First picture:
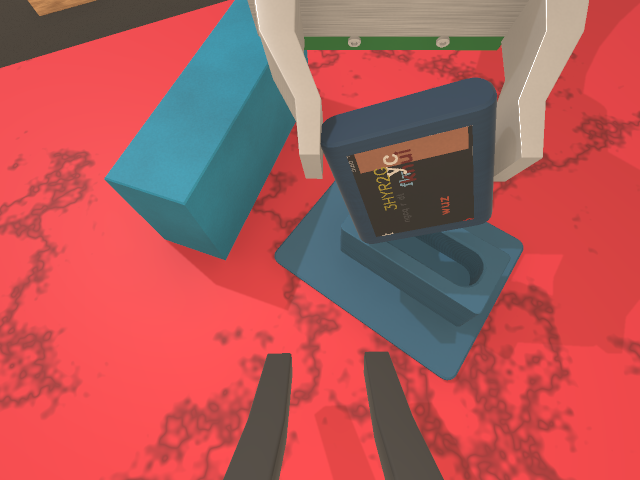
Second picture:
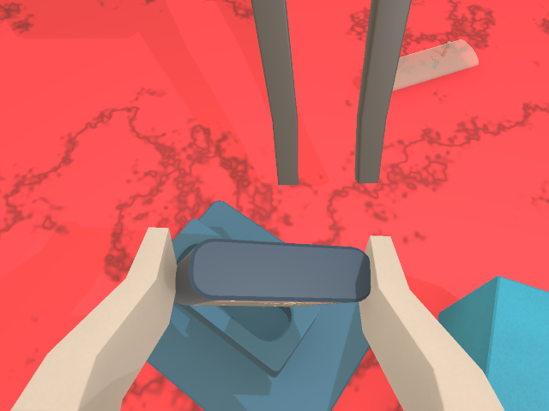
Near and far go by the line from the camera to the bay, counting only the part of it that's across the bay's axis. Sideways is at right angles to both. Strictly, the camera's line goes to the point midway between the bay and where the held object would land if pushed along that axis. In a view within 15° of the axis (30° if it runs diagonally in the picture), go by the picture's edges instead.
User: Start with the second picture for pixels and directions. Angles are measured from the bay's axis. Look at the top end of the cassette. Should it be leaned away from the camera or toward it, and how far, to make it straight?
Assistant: Away from the camera, 15 degrees

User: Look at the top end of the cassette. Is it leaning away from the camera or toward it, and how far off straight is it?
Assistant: Toward the camera, 15 degrees

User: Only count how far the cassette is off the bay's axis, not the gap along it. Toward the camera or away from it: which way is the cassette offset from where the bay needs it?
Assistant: Toward

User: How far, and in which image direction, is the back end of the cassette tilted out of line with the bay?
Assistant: 14° to the right

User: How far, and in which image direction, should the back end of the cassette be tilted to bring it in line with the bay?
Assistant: 14° to the left

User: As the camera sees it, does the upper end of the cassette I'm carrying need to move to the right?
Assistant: No

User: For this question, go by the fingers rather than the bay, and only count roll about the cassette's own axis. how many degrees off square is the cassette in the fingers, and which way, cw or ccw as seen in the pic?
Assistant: 2° ccw

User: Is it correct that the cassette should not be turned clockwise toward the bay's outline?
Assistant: No

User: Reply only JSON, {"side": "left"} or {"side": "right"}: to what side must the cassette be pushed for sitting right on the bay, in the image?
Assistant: {"side": "left"}

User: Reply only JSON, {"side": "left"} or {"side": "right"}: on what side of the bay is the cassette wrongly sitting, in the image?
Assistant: {"side": "right"}
